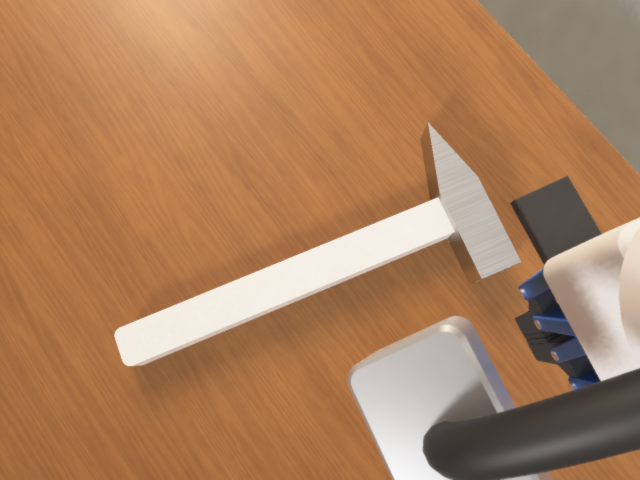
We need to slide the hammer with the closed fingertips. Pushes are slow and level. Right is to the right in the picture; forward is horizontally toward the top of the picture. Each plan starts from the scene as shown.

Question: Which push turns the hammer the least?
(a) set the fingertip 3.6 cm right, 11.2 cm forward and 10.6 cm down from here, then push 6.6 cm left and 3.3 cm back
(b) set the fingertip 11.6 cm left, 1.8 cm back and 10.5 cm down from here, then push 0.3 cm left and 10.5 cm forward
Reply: (a)

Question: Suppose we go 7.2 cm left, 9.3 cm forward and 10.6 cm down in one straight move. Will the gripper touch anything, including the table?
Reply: Yes
